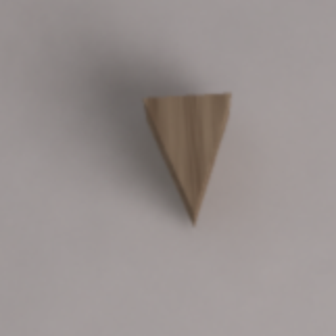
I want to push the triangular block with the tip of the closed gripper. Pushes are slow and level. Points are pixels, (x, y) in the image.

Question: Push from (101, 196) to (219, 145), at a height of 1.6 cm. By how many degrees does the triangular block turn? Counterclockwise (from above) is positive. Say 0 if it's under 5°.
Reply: 45
